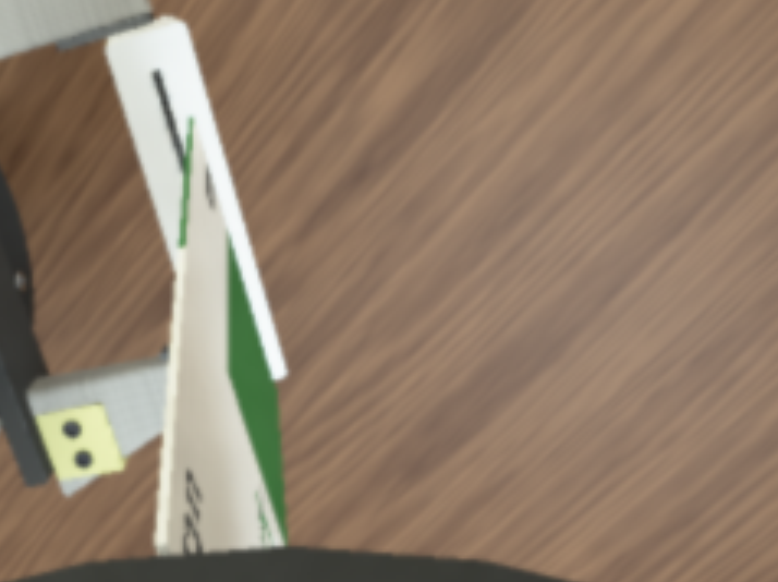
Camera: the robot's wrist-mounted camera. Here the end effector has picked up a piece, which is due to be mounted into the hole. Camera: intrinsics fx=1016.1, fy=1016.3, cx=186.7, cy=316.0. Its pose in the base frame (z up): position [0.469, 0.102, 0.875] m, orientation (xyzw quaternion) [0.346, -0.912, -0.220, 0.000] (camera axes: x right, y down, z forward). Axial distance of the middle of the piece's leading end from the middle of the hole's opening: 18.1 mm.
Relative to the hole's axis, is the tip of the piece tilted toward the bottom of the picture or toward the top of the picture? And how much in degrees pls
up, 16°

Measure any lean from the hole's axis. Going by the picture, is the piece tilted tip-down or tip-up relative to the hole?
tip-up

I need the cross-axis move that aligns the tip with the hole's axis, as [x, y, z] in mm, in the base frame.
[5.8, 0.1, 0.6]

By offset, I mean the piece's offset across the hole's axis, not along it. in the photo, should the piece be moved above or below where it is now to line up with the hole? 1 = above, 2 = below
1

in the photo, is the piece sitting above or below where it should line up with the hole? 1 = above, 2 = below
2

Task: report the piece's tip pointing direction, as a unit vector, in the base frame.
[0.20, -0.06, -0.98]

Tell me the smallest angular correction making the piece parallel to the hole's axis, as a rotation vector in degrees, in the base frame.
[16, 6, 3]

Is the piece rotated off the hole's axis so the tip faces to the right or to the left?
right

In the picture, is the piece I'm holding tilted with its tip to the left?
No

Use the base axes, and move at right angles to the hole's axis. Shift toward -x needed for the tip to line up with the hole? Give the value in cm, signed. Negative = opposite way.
-0.58
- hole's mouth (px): (200, 220)
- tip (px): (236, 265)
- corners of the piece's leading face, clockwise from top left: (191, 124), (196, 122), (275, 385), (270, 386)
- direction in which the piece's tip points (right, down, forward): [0.03, -0.56, 0.83]
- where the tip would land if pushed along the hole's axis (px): (226, 239)
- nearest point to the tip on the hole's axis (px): (209, 244)
